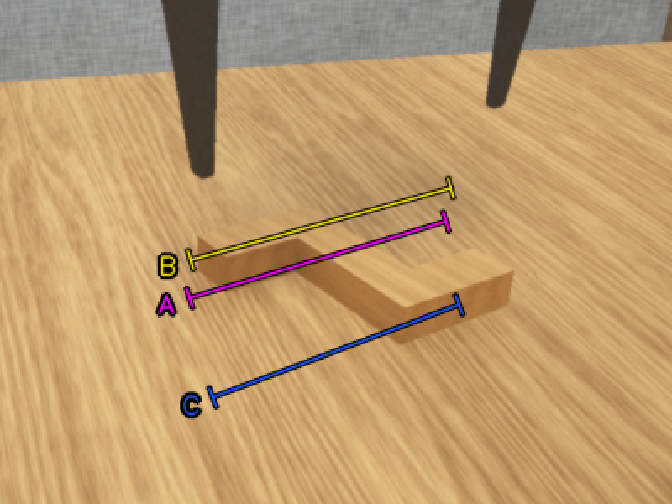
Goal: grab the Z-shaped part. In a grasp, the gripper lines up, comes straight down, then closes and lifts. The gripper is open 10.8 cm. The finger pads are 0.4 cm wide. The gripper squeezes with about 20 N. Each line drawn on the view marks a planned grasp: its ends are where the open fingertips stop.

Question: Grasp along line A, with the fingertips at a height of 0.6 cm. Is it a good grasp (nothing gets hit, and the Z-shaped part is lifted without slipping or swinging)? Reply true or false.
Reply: true
